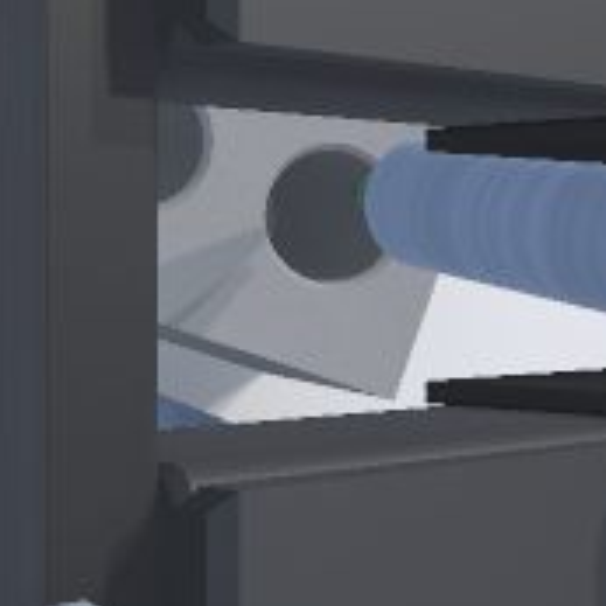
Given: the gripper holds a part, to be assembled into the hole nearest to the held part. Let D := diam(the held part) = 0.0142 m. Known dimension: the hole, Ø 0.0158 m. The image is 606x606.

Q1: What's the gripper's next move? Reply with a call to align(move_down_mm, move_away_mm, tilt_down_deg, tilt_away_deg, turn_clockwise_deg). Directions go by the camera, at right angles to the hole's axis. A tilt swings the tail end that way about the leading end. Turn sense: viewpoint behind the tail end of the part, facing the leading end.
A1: align(3.0, -0.3, -4, 0, 0)

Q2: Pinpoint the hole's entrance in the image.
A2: [333, 216]

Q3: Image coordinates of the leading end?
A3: [357, 190]

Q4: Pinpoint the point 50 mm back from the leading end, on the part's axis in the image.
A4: [569, 226]

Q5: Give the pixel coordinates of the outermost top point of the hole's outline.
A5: [333, 149]

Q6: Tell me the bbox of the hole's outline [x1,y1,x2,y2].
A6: [267, 149, 397, 282]

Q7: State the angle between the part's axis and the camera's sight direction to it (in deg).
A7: 23°

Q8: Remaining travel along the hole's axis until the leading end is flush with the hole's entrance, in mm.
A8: 6.6 mm

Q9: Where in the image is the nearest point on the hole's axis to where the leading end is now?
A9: [356, 216]

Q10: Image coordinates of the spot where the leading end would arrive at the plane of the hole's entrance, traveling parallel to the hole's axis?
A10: [335, 191]
